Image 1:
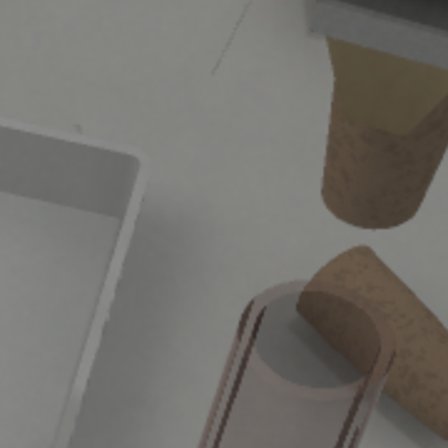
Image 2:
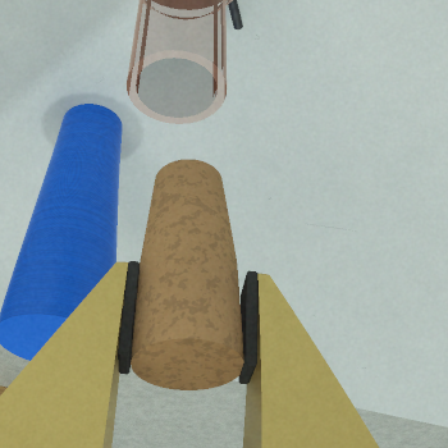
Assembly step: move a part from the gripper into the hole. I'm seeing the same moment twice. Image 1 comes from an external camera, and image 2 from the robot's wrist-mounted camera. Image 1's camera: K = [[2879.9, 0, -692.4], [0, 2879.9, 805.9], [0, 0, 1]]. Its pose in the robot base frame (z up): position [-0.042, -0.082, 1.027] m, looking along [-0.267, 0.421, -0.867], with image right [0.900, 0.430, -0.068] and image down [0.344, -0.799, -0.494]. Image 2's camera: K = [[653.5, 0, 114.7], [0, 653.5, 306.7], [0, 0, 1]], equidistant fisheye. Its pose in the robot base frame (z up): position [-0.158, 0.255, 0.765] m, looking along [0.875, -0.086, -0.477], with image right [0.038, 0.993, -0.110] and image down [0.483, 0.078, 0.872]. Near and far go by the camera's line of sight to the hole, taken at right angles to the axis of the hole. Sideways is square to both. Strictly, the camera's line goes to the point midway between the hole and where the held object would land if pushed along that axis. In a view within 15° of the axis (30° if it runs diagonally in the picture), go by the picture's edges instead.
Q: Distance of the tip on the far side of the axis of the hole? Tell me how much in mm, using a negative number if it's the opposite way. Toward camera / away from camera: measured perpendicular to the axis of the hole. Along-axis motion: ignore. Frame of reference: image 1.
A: 4.3
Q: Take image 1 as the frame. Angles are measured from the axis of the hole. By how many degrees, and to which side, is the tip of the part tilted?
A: 3° to the right
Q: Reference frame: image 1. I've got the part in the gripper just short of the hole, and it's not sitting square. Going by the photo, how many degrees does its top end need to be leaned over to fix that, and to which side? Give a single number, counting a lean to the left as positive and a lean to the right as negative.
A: -3°
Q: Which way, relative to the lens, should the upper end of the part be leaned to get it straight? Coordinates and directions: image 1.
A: Toward the lens
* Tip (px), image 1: (371, 194)
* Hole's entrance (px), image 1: (316, 339)
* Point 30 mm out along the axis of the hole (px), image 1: (361, 217)
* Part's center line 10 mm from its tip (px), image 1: (384, 147)
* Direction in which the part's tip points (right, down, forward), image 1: [0.10, 0.55, 0.83]
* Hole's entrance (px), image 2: (176, 88)
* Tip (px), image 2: (188, 182)
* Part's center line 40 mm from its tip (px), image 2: (187, 340)
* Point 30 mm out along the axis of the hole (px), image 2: (169, 178)
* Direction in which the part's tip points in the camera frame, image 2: [0.07, -0.85, 0.53]
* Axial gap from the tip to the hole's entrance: 30.9 mm
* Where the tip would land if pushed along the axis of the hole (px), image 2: (193, 90)
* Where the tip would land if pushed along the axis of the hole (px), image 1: (324, 320)
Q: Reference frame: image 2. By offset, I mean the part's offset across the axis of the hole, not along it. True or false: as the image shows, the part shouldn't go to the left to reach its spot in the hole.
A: False
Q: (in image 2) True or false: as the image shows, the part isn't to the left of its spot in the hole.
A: True
